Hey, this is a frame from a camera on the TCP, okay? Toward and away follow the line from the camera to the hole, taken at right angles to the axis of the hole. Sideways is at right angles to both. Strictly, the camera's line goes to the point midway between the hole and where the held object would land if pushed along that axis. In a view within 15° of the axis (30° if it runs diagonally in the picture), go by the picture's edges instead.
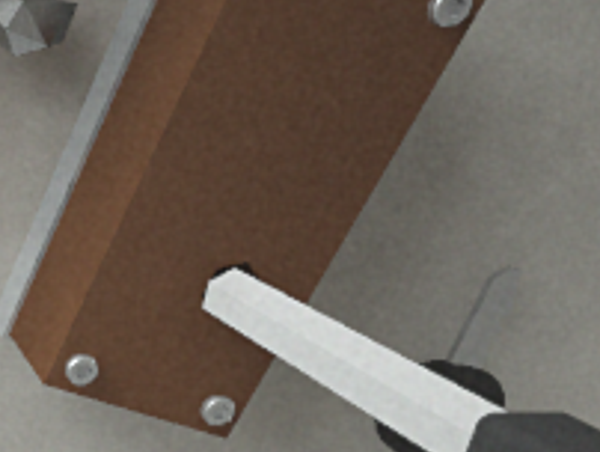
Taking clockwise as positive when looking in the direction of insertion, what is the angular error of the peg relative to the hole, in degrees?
-17.2°
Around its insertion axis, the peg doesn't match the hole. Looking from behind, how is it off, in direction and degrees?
Counter-clockwise by 17.2°
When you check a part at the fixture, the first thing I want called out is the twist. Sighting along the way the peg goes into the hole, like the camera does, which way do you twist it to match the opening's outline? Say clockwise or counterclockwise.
clockwise
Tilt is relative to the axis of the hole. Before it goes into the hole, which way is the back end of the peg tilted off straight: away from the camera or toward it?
The back end is tilted 7.5° away from the camera.
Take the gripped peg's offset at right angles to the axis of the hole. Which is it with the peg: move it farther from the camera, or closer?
Move it farther from the camera, 2.3 mm.
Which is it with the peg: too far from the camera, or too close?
Too close to the camera, 2.3 mm.
